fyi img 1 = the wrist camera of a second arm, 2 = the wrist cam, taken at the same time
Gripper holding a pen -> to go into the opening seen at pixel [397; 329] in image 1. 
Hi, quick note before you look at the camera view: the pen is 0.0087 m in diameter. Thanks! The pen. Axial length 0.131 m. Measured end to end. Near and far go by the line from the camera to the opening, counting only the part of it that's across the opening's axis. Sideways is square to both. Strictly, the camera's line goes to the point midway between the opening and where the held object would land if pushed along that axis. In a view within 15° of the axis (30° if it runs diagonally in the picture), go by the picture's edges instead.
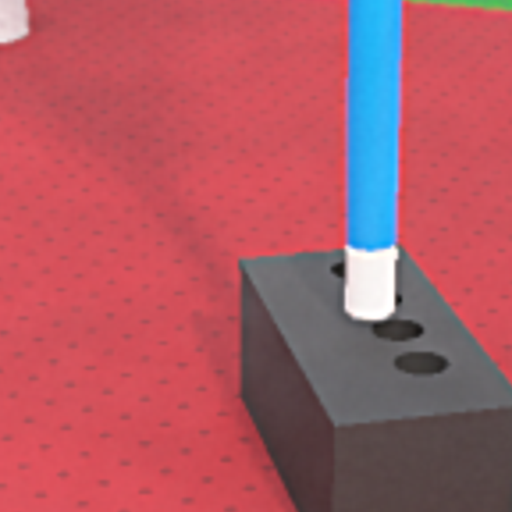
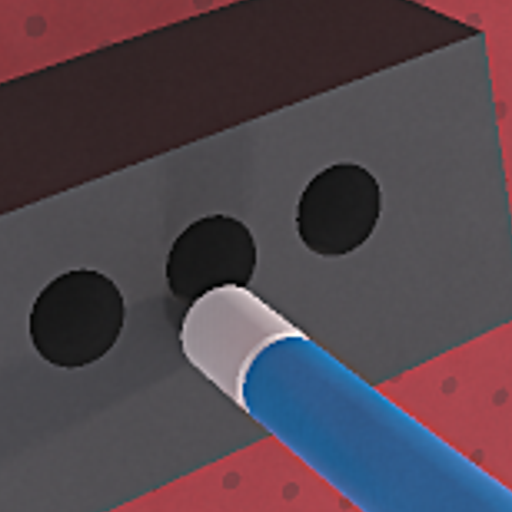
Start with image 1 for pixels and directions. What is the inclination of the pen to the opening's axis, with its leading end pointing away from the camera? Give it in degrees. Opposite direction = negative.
0
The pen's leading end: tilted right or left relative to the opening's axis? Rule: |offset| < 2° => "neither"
neither
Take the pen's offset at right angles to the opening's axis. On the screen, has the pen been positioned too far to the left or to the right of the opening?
It has been positioned too far to the left.
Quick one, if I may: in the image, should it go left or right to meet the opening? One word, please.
right
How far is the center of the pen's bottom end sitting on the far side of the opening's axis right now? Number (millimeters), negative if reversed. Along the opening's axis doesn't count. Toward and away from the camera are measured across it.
0.4
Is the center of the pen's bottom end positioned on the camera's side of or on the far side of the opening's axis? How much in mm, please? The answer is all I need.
Far side, 0.4 mm
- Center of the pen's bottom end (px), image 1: (369, 313)
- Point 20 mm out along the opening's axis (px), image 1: (403, 221)
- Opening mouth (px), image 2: (211, 263)
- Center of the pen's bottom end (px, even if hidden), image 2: (218, 325)
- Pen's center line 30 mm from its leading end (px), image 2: (386, 463)
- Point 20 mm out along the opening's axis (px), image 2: (316, 342)
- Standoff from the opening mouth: 2.8 mm
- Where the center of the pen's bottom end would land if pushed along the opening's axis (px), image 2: (204, 314)
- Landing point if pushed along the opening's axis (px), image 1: (369, 328)
